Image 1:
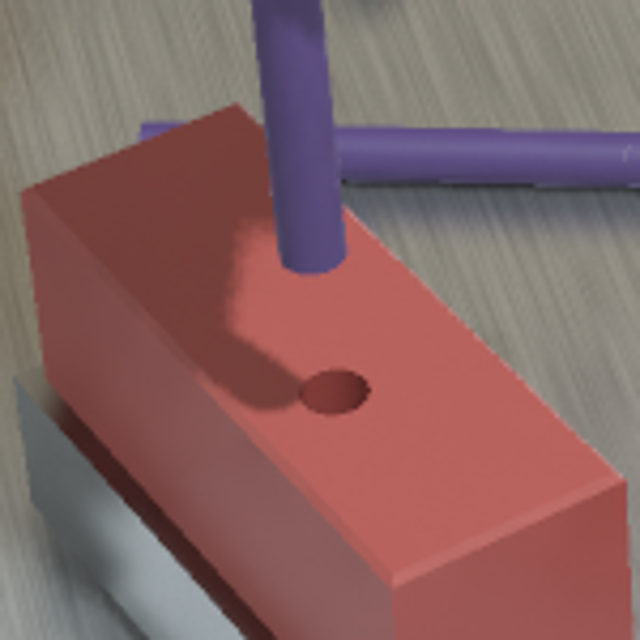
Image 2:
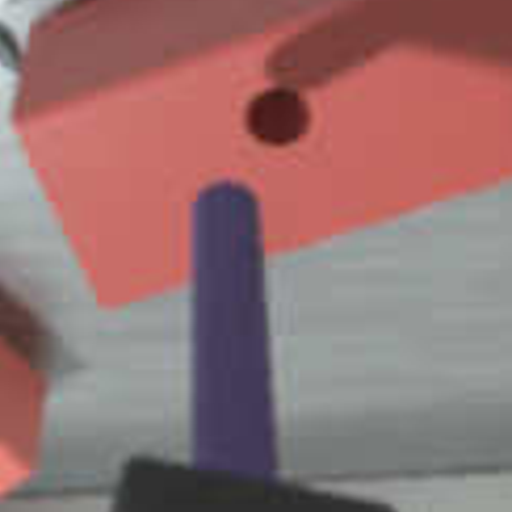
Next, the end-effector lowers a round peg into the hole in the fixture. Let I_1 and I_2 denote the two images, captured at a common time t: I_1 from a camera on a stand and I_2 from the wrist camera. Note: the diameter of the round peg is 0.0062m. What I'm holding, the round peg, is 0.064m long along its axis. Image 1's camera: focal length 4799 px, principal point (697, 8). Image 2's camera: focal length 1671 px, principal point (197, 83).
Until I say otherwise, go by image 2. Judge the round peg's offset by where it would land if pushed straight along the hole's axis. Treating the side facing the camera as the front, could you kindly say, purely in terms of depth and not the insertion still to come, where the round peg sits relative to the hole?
In front of it

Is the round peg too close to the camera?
Yes.

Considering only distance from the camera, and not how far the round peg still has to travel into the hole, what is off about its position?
It is too close to the camera

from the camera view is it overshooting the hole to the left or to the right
to the left

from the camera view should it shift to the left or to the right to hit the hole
to the right
